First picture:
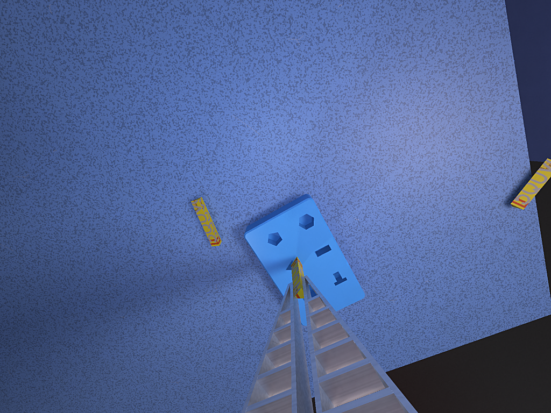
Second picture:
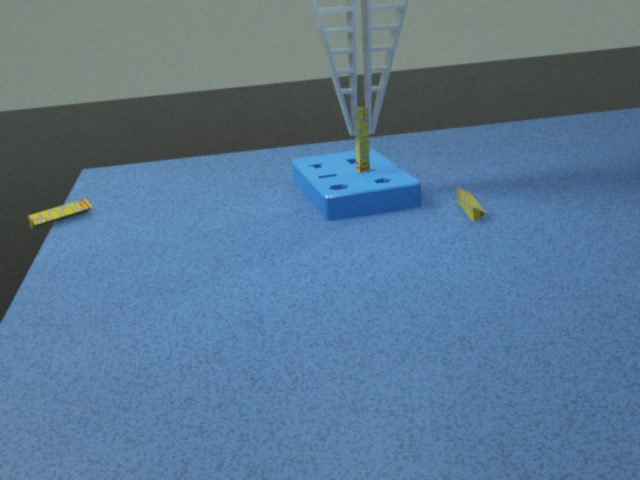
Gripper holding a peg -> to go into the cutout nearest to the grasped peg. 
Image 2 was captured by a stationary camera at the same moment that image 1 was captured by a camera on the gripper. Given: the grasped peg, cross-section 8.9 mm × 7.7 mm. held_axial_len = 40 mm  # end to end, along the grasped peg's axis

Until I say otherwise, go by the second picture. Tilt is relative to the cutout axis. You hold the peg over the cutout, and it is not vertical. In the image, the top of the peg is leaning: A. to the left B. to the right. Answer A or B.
B
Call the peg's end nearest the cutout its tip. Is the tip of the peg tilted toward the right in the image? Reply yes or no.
no
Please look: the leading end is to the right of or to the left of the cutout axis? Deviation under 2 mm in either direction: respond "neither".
left
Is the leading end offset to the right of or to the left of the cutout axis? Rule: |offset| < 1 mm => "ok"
left
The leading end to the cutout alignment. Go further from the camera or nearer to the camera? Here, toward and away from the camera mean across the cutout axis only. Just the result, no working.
further
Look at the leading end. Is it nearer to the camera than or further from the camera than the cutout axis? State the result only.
nearer
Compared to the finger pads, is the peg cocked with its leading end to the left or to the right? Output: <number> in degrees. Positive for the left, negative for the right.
0
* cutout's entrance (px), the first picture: [292, 266]
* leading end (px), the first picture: [296, 262]
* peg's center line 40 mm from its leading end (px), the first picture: [300, 294]
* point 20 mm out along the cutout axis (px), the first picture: [294, 281]
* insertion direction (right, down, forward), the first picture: [-0.02, -0.27, 0.96]
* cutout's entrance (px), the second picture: [369, 170]
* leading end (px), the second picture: [362, 171]
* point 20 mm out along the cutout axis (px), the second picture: [367, 139]
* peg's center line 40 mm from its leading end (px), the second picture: [360, 108]
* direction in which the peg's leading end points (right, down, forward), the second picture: [0.04, 0.94, 0.33]
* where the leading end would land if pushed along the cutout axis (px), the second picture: [362, 172]
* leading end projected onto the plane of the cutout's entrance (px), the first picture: [296, 262]
